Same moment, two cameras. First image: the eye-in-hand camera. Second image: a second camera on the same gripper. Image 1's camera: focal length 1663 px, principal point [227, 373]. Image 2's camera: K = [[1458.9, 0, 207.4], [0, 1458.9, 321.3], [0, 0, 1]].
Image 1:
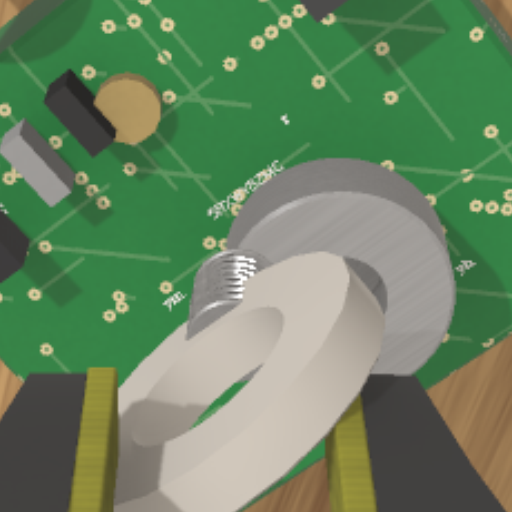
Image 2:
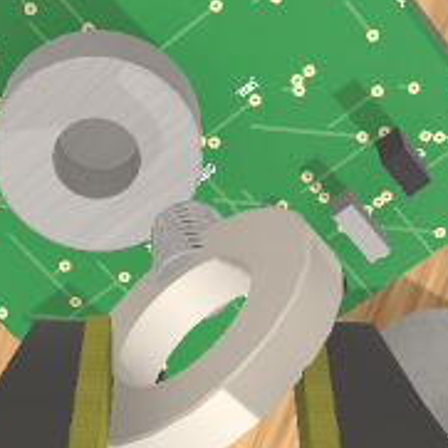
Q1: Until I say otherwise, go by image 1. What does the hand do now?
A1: Swing the grasped eye bolt's back end 2° to the right, pivoting on its tip. Move the grasped eye bolt 9.1 mm to the right and 5.5 mm further from the camera. Then slide it straight in.
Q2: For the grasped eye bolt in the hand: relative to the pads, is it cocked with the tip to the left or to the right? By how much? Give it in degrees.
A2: right, 3°
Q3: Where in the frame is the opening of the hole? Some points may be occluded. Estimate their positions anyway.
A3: [339, 300]
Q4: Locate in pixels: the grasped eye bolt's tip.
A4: [238, 287]
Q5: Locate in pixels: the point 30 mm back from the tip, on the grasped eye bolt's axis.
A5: [217, 465]
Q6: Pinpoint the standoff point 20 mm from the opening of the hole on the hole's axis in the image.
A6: [349, 409]
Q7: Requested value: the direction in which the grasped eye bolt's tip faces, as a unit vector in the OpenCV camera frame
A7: [0.06, -0.48, 0.88]
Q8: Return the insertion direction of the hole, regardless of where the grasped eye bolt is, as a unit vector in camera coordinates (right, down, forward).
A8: [0.01, -0.49, 0.87]
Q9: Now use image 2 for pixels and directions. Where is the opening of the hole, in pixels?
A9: [96, 159]
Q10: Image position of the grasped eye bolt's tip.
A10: [188, 234]
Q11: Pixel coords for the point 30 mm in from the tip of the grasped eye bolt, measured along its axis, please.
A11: [207, 402]
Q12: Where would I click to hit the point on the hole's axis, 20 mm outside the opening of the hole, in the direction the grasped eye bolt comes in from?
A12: [86, 248]
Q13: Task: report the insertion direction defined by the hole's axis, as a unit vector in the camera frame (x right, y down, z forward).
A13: [-0.02, -0.50, 0.86]
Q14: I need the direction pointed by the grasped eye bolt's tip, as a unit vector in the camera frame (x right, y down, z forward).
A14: [-0.06, -0.51, 0.86]
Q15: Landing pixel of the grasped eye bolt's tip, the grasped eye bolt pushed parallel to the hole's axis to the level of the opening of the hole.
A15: [188, 202]
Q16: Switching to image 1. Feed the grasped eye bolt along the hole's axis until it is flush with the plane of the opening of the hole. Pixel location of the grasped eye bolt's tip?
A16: [239, 251]
